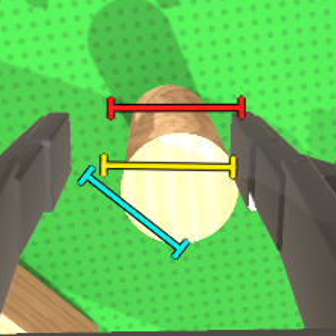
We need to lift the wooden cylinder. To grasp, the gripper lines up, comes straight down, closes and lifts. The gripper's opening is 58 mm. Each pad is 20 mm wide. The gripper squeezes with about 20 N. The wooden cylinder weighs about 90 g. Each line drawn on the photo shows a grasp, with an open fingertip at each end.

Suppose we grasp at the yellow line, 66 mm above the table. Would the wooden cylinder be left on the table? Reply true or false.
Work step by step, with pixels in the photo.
Open fingertips: (103, 165) and (233, 167)
Way in: clear.
The fingers overlap it by 21 mm from their tips.
Width at the pads: 46 mm
Once gripped, the pads press on it head-on.
Weight: about 90 g
Center of mass: (173, 149), 1 mm horizontally from the middle of where it's gripped
The pads can hold that.
Answer: false
